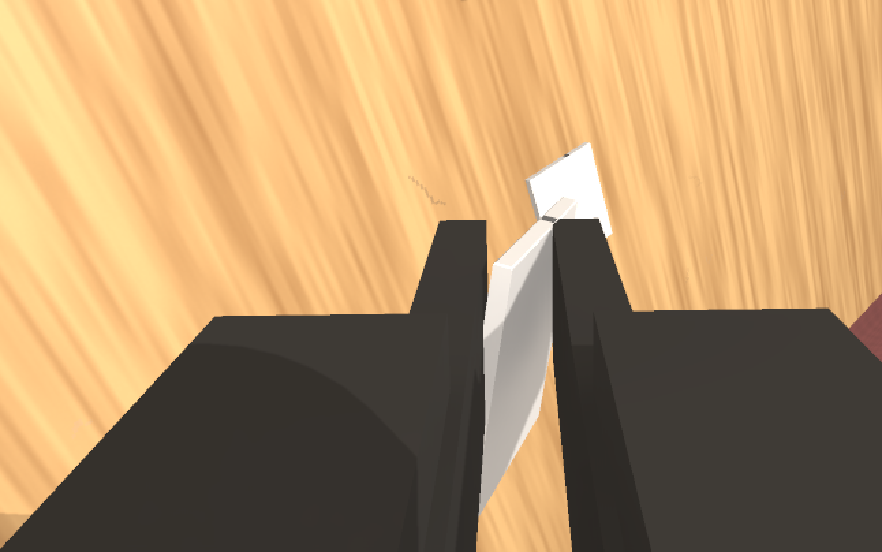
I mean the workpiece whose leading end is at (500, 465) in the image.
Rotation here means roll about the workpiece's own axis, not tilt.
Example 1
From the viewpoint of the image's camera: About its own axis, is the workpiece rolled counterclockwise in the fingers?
no
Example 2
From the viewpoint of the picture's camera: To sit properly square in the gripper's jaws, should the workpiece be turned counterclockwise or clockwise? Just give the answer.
counterclockwise
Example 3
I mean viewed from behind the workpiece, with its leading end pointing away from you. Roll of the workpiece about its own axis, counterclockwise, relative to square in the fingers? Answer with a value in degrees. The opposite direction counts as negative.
-20
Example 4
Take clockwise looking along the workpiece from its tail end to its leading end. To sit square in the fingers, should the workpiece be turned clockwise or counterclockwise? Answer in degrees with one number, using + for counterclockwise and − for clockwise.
20
